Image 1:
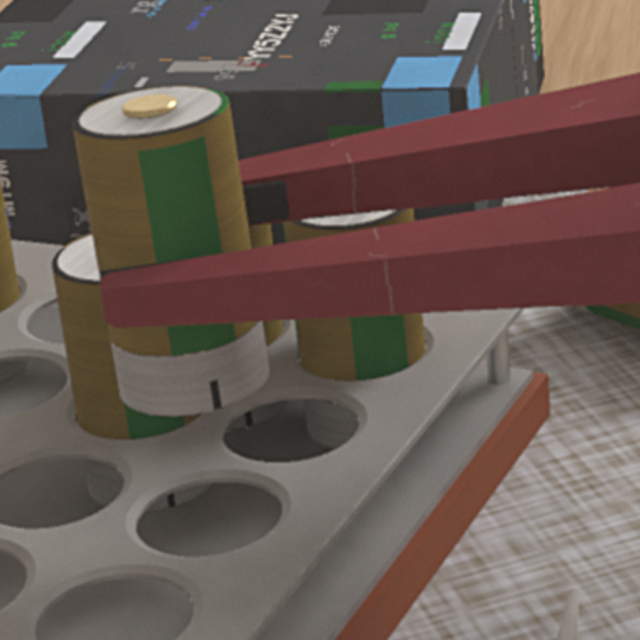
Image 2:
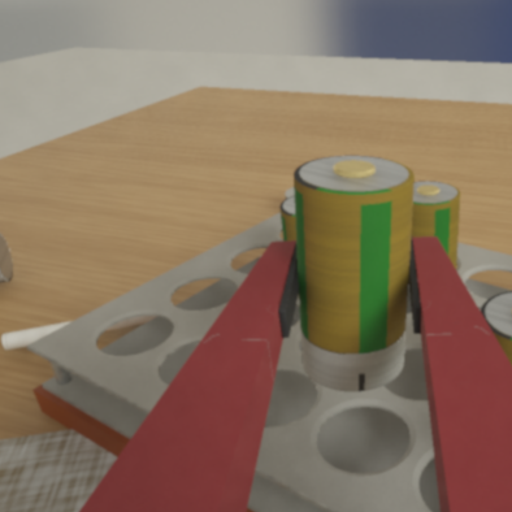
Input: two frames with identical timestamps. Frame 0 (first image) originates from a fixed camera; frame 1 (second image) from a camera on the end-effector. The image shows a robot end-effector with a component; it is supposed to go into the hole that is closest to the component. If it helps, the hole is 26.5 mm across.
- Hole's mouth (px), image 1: (208, 511)
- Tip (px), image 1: (195, 382)
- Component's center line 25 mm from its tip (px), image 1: (173, 249)
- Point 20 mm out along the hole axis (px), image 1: (194, 413)
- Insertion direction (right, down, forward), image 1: [0.08, 0.92, 0.39]
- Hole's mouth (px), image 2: (363, 434)
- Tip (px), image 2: (353, 360)
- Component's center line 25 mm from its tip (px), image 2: (353, 274)
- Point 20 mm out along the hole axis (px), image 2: (360, 378)
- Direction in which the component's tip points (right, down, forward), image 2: [-0.03, 0.88, 0.48]
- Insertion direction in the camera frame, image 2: [0.02, 0.87, 0.50]
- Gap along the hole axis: 26.8 mm
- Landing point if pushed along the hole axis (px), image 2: (357, 436)
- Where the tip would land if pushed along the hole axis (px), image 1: (213, 515)
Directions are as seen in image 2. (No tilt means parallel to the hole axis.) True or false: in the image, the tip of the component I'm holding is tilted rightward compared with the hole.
False
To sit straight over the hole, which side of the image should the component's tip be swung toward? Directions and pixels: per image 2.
Right
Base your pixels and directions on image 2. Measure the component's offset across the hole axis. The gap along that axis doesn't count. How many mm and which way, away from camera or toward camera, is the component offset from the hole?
0.7 mm toward the camera.
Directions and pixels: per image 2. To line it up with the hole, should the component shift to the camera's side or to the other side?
the other side
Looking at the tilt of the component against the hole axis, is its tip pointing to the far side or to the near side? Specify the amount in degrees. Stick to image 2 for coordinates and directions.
1° to the near side
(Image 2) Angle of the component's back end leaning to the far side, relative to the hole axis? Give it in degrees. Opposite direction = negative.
1
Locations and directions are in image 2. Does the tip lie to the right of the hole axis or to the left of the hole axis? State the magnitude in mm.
1.7 mm left
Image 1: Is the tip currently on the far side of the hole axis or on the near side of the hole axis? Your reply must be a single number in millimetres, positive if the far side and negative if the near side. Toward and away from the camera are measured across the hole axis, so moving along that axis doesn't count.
-1.6
